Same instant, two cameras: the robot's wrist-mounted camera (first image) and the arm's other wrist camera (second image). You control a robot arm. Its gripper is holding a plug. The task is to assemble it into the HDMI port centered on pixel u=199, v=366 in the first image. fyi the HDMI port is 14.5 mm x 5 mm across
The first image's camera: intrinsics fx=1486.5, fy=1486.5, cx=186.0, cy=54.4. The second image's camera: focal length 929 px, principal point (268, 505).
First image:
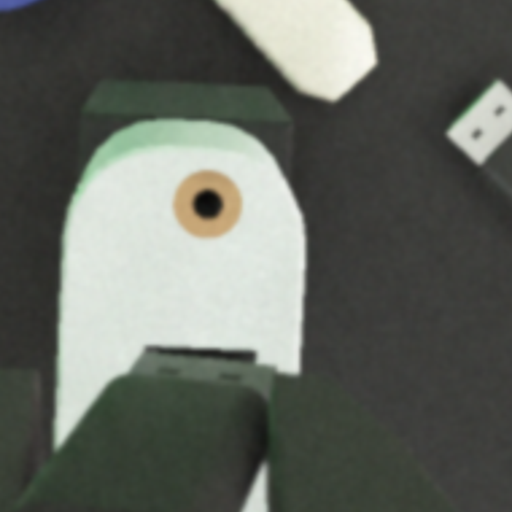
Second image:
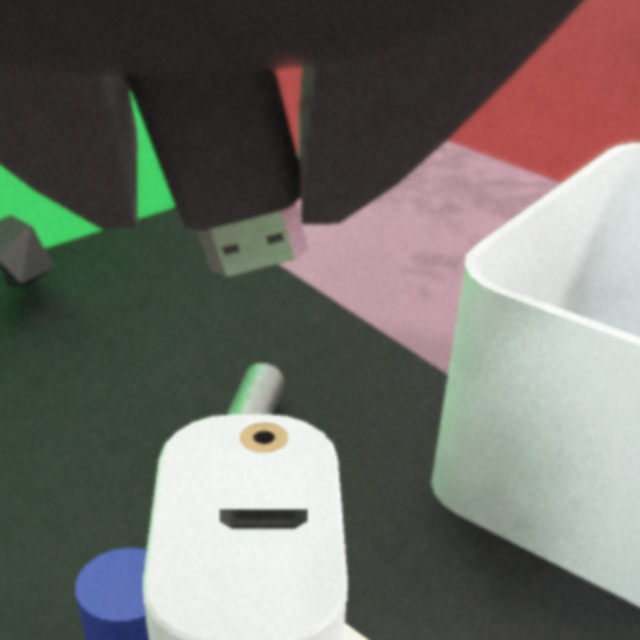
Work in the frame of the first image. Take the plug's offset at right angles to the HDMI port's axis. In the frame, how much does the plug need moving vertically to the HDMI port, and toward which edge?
9.9 mm, toward the bottom edge

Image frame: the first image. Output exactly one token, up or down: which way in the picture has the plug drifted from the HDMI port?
up

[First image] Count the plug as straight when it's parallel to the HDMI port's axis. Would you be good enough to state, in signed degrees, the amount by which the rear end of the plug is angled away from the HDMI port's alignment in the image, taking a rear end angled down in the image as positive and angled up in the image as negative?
+7°

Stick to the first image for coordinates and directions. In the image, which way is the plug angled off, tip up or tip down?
Tip up

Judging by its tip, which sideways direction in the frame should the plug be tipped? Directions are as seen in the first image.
Left
